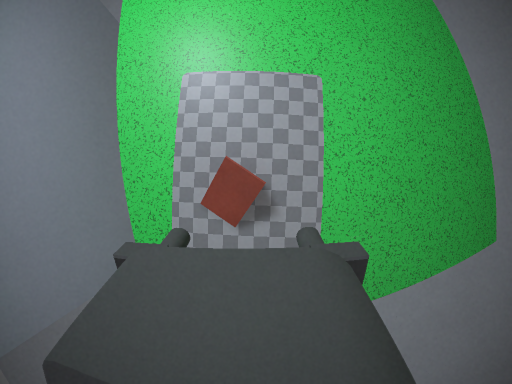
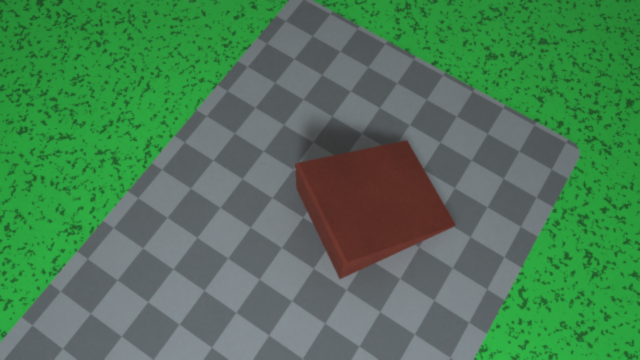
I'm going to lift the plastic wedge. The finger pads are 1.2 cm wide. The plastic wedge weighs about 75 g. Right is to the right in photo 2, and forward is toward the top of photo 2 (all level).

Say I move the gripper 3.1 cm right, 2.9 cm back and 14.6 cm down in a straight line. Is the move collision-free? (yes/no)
yes
